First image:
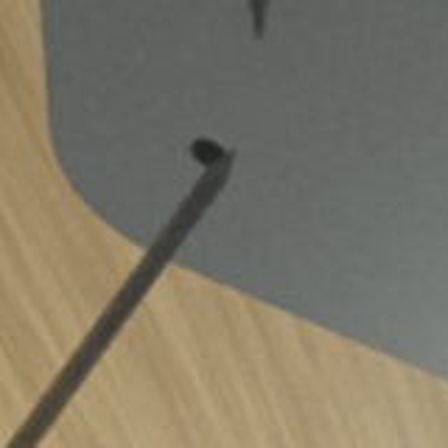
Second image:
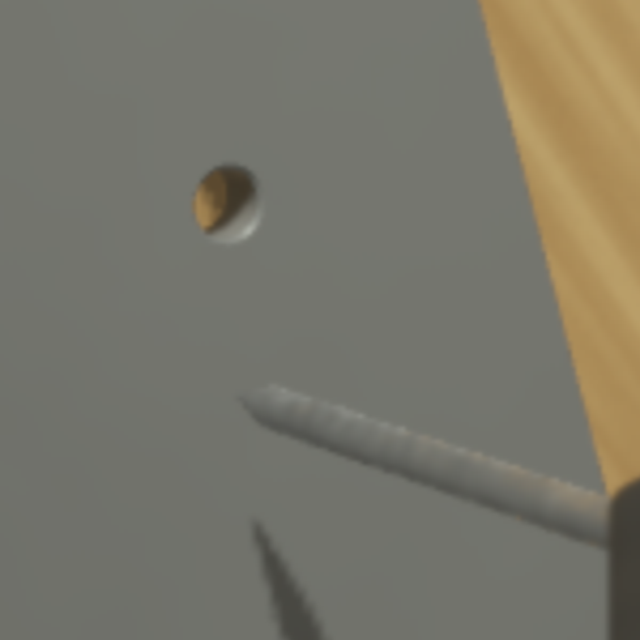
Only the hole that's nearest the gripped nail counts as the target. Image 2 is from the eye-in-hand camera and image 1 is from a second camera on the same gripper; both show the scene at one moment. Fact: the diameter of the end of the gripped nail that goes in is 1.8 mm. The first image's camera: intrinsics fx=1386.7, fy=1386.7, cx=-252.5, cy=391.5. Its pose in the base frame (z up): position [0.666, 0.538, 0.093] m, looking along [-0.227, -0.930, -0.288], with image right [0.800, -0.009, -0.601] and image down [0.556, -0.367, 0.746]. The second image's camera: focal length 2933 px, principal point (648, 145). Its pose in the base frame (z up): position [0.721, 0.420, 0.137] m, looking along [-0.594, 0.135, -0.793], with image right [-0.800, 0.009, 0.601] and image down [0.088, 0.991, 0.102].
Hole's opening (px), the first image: (208, 153)
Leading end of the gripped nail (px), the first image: (234, 150)
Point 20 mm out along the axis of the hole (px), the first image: (77, 334)
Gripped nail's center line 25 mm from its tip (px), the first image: (55, 399)
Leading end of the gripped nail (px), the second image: (239, 396)
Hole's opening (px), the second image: (228, 204)
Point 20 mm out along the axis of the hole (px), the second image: (478, 264)
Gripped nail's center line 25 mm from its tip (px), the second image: (575, 513)
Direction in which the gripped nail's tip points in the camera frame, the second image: [-0.60, -0.10, 0.79]
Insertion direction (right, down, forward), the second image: [-0.60, -0.10, 0.79]
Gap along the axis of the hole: 4 mm
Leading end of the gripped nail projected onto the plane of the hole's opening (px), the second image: (195, 381)
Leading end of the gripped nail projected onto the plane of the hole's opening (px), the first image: (261, 113)

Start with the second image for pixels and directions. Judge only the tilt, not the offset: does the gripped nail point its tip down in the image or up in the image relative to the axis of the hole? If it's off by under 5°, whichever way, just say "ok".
ok

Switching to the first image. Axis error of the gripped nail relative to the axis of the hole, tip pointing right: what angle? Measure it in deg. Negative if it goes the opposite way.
0
